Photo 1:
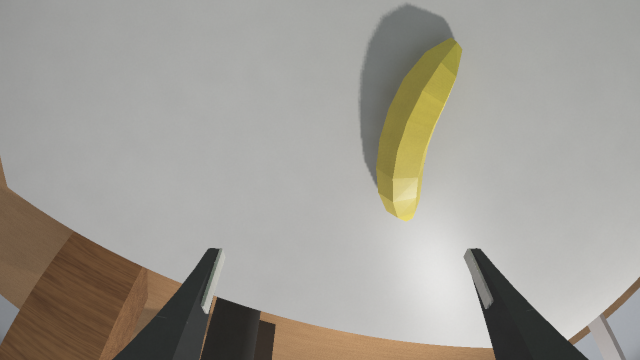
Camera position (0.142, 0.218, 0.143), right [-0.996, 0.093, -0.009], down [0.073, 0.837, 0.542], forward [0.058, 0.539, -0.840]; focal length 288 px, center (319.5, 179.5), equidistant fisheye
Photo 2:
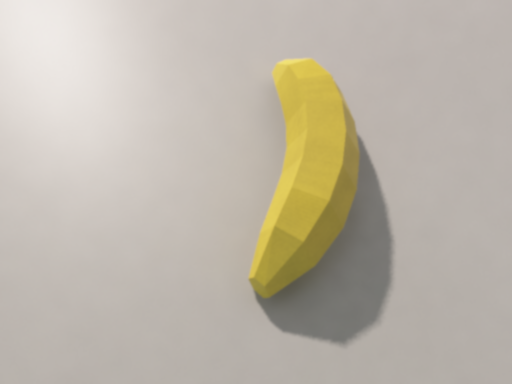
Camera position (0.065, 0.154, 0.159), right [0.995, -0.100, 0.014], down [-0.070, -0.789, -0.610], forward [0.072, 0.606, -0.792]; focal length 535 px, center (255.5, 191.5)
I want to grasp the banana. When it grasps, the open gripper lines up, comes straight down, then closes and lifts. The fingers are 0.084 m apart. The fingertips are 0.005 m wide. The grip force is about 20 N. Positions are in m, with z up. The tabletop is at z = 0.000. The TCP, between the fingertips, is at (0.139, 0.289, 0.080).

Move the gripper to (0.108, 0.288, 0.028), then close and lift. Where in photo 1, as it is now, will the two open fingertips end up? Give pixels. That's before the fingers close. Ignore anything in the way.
(318, 166) and (482, 170)

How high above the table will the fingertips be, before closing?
0.028 m

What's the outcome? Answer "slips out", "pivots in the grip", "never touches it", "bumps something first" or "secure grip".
never touches it

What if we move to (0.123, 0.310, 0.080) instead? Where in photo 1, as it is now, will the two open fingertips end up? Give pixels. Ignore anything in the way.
(282, 289) and (486, 280)

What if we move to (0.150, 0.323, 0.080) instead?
(225, 305) and (421, 307)

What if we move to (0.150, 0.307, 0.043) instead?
(233, 221) and (408, 224)

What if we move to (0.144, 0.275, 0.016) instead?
(243, 136) and (412, 139)

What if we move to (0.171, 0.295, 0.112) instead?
(123, 330) and (390, 357)

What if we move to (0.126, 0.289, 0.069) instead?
(265, 230) and (484, 228)

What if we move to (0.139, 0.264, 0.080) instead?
(199, 192) and (482, 195)

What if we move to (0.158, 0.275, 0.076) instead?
(166, 216) and (418, 222)
